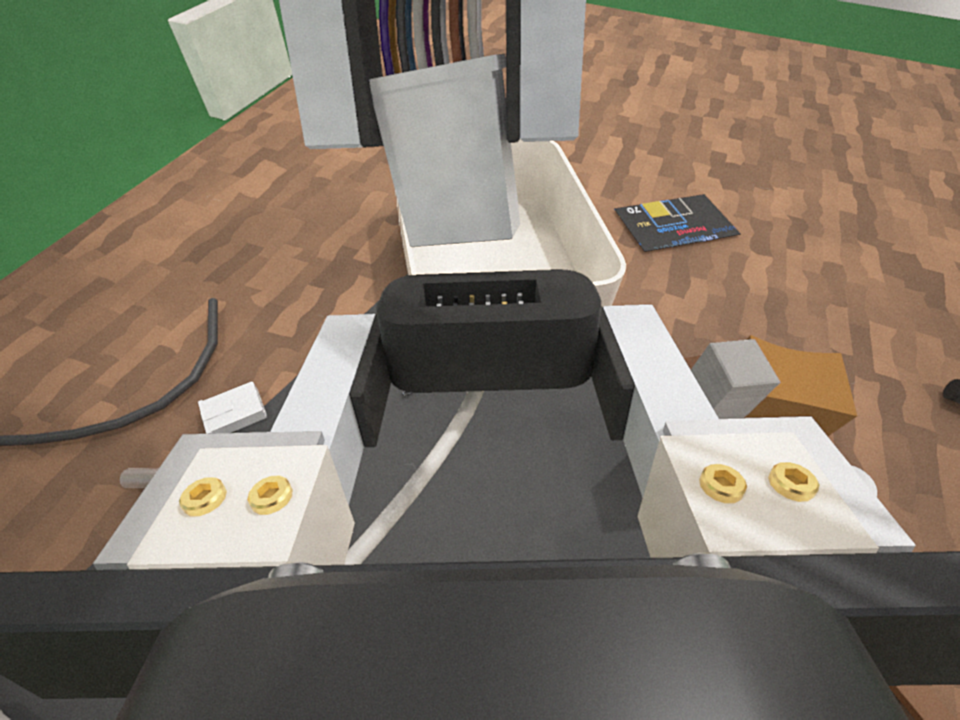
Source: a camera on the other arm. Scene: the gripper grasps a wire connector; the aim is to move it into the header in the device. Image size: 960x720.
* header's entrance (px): (479, 292)
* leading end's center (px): (465, 236)
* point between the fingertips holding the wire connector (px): (444, 144)
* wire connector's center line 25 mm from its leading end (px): (439, 94)
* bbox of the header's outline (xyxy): [417, 279, 541, 306]
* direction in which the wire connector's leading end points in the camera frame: [0.16, 0.83, 0.53]
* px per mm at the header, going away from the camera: 2.6
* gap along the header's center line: 0.0056 m
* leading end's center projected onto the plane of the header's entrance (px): (466, 262)
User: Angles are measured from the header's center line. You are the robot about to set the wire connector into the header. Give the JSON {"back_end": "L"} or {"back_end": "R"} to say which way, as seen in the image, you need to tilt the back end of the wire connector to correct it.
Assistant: {"back_end": "R"}
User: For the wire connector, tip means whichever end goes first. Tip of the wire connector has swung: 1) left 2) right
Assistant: 2
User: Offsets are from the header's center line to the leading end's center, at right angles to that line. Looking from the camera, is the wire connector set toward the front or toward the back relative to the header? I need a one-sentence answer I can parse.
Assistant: It is set toward the back.
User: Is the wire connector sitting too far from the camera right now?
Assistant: Yes
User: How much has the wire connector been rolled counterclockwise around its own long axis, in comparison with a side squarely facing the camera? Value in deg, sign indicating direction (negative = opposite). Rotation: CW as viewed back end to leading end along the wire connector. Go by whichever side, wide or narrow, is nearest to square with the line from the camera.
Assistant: -19
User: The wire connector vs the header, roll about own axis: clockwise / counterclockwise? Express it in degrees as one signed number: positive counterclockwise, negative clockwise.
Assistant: -14
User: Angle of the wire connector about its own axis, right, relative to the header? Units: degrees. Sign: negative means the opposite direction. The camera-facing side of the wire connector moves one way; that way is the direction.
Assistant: -14
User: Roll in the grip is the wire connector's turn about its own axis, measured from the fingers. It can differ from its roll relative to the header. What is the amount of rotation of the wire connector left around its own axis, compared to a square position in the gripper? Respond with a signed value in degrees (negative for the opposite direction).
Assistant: 11
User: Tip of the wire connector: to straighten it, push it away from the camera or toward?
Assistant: Away
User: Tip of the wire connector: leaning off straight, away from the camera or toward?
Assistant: Toward
